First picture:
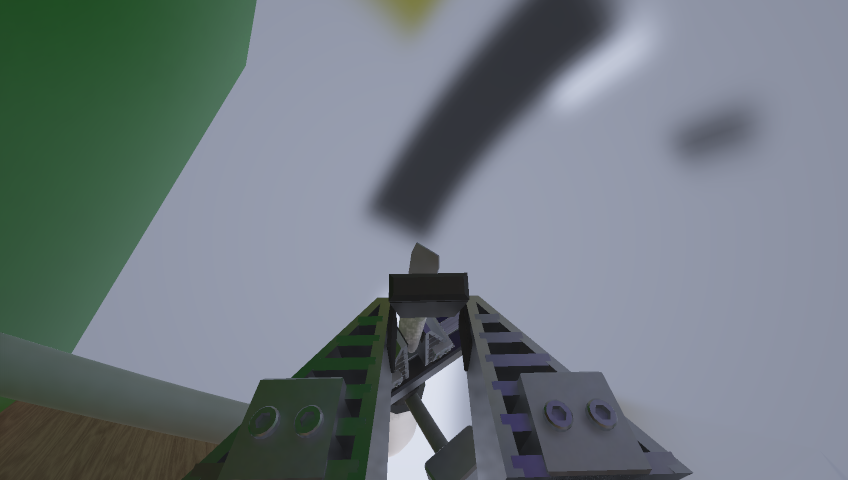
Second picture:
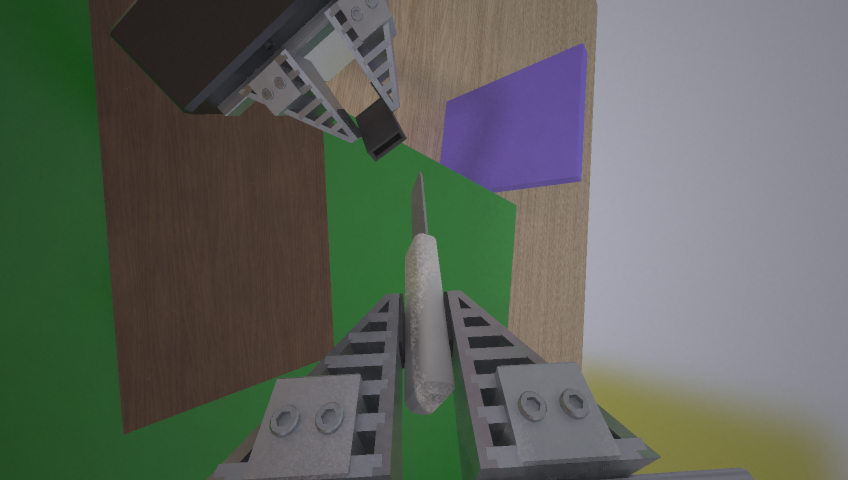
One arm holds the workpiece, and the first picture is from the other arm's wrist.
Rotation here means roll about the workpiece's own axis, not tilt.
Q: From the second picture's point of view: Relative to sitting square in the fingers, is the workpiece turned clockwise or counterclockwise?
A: clockwise
